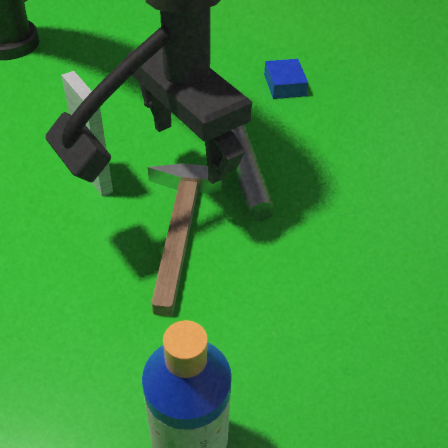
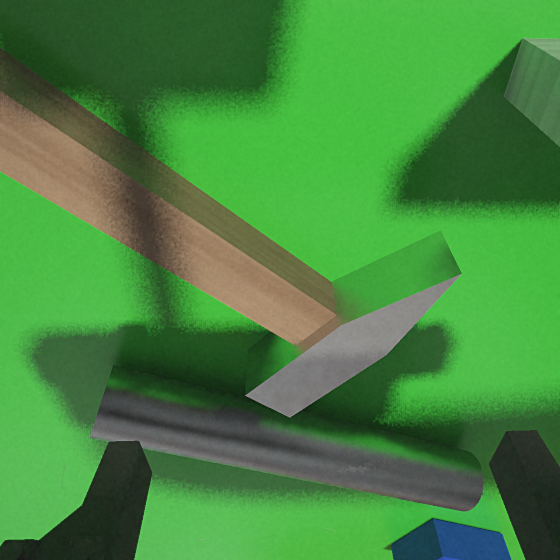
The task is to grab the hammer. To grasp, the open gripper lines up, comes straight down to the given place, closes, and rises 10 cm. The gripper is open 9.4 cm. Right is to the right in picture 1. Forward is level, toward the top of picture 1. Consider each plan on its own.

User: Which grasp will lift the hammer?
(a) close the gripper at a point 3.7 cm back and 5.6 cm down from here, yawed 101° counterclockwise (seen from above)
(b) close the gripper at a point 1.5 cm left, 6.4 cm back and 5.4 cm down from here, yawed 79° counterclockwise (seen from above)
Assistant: (b)

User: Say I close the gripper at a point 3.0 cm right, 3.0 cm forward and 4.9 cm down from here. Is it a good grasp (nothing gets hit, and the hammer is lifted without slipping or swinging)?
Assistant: No
